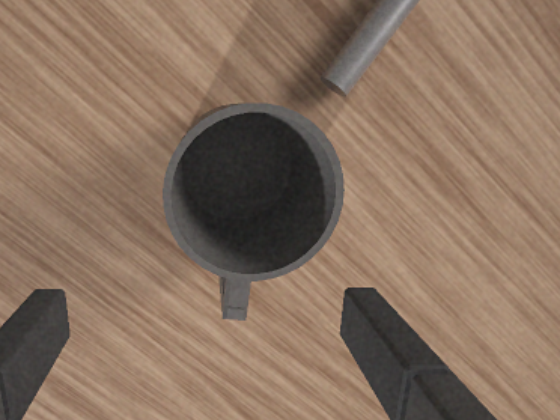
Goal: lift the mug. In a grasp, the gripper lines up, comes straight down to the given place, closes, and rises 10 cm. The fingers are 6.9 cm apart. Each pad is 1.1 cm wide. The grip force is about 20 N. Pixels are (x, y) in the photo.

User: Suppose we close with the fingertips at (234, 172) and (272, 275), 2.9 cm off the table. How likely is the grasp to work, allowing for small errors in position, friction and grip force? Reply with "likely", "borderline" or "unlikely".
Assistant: likely
